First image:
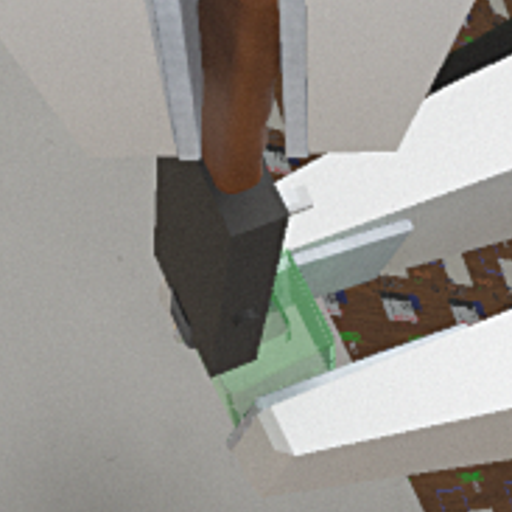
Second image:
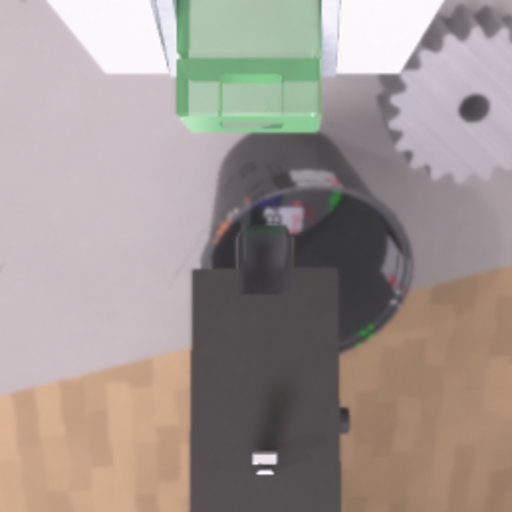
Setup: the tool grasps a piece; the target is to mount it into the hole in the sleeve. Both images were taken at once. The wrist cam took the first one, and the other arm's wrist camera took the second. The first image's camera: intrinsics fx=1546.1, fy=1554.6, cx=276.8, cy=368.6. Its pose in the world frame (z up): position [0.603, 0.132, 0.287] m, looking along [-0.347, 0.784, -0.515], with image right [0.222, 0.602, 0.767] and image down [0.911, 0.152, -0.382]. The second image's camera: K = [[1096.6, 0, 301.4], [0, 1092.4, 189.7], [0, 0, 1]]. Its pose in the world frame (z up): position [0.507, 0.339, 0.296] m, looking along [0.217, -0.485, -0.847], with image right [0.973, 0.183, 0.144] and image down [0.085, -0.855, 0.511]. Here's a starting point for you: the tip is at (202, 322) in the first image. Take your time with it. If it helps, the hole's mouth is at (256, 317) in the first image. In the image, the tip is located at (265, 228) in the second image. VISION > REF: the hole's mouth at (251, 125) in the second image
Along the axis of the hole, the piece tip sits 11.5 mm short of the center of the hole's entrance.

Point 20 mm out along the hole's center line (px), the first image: (246, 263)
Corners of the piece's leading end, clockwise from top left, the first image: (174, 311), (213, 296), (230, 333), (191, 349)
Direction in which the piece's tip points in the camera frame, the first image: [-0.09, 0.33, 0.94]
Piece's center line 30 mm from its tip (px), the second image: (265, 488)
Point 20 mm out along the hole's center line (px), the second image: (250, 302)
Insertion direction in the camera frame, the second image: [0.00, -1.00, 0.07]
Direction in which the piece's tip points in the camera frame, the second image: [-0.01, -0.98, 0.21]
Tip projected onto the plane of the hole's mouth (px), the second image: (265, 132)
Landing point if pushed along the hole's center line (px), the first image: (210, 350)

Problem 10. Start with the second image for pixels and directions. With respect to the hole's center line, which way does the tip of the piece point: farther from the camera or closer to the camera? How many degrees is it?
Farther, 8 degrees

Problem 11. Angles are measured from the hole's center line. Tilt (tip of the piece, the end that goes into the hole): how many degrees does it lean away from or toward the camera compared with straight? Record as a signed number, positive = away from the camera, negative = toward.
8°

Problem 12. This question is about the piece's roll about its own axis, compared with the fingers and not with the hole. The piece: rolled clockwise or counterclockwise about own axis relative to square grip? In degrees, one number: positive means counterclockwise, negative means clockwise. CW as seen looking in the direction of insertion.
+24

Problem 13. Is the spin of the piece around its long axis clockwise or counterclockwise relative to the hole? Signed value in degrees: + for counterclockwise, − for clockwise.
-2

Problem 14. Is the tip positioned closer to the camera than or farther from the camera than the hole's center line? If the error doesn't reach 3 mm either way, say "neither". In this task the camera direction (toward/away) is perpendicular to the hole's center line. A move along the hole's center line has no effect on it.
Farther

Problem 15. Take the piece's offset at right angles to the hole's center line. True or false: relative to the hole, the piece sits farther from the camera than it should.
True

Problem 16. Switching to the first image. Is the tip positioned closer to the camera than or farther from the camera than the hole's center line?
Closer
